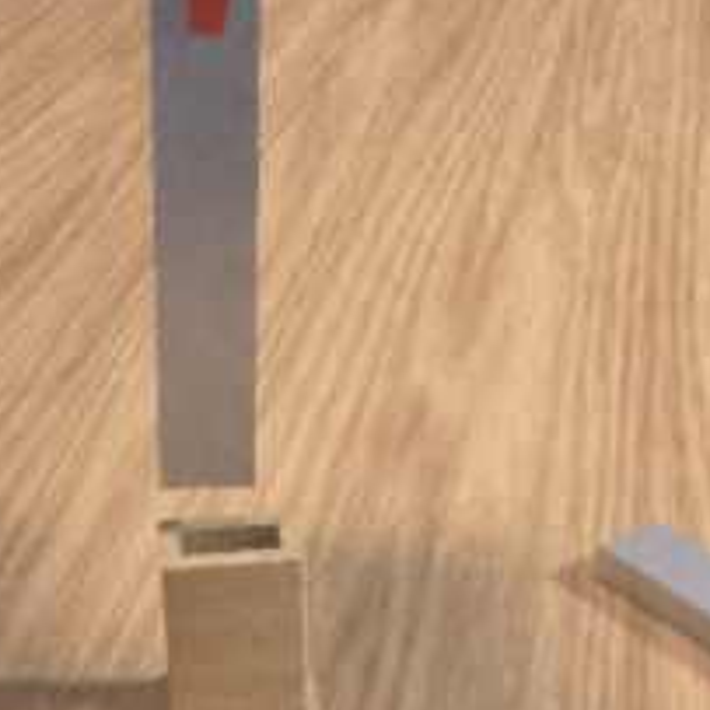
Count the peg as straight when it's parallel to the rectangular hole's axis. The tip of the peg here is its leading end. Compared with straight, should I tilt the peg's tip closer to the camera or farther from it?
Farther from the camera.
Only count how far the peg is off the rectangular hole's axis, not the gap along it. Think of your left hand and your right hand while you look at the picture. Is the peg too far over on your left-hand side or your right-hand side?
It's too far over on the left-hand side.
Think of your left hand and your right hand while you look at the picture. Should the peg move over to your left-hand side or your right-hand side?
It should move over to the right-hand side.
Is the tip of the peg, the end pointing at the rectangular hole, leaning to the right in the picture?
No
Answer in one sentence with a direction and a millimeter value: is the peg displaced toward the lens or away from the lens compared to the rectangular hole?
It is displaced 6.7 mm away from the lens.
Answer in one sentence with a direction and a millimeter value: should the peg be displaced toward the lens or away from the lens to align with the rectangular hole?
It should be displaced 6.7 mm toward the lens.
